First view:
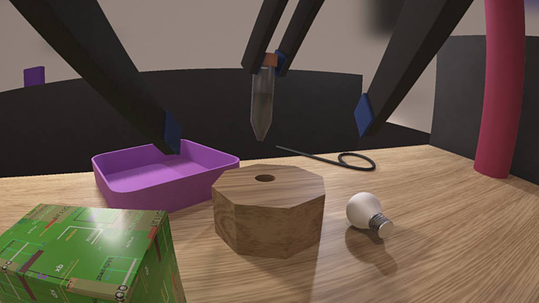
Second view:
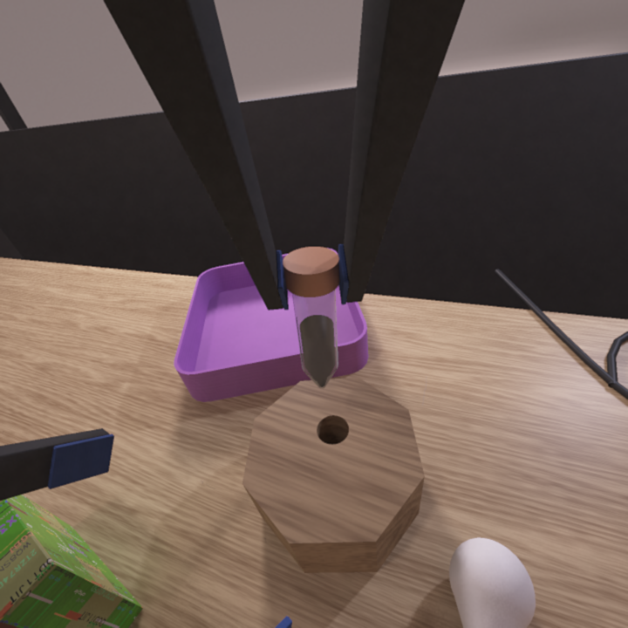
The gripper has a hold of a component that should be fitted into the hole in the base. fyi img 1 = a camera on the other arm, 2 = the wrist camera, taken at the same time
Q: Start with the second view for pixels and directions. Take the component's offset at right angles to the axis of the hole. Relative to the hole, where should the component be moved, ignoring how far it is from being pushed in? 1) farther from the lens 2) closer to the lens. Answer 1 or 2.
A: 2
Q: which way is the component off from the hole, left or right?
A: left
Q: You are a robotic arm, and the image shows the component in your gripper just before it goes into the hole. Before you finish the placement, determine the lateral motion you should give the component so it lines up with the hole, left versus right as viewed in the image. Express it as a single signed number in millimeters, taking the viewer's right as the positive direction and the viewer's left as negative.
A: +2 mm
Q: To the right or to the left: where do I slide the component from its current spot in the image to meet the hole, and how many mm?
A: To the right, 2 mm
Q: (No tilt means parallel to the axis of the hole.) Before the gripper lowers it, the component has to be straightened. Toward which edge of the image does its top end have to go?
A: Left
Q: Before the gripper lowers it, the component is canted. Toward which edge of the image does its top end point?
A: Right
